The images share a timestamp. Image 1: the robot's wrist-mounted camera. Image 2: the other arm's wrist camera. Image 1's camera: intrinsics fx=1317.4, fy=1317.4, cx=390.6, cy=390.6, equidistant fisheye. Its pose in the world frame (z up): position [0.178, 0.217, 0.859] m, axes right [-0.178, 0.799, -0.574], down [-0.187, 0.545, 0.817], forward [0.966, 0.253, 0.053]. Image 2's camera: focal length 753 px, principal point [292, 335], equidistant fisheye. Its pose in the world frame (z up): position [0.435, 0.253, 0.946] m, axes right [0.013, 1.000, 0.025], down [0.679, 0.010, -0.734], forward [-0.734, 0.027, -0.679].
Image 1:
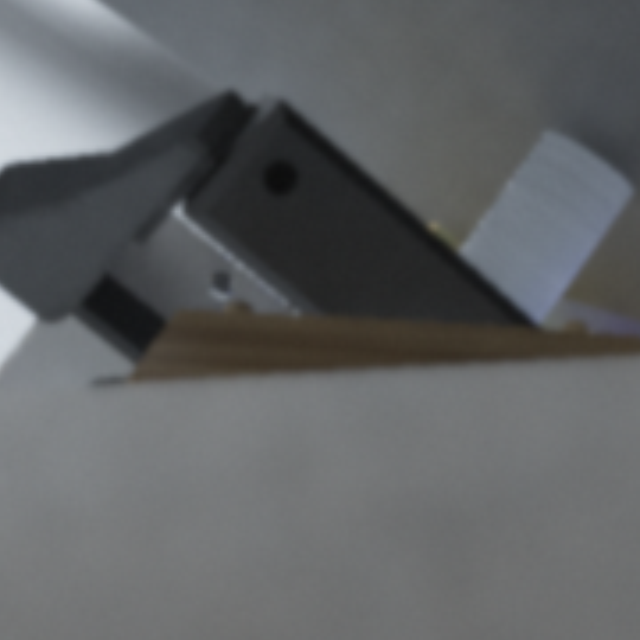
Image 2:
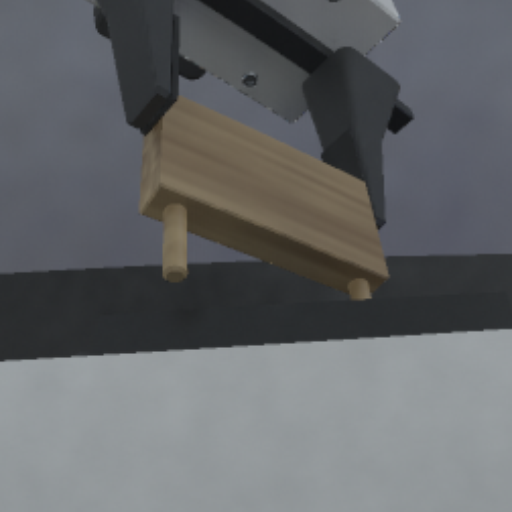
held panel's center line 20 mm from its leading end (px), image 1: [409, 365]
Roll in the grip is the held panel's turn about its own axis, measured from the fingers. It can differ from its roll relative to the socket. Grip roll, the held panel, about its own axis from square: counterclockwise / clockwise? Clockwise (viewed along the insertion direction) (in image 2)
clockwise
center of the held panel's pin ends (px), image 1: [407, 324]
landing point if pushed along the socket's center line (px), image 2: [280, 329]
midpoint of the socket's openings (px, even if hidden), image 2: [267, 344]
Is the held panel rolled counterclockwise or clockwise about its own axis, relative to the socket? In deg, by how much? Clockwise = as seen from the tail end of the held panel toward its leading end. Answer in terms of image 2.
counterclockwise, 38°
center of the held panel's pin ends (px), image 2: [280, 313]
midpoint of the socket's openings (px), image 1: [405, 285]
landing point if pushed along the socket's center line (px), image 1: [402, 318]
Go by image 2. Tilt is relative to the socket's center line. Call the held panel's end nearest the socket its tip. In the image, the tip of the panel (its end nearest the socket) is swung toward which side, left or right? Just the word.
right
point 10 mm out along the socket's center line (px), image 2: [268, 304]
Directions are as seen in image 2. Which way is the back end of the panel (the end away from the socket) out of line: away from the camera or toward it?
Toward it
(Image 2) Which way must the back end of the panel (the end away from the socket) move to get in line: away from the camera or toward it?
Away from the camera
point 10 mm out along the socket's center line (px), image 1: [418, 298]
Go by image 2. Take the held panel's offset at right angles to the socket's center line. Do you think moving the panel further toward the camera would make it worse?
Yes
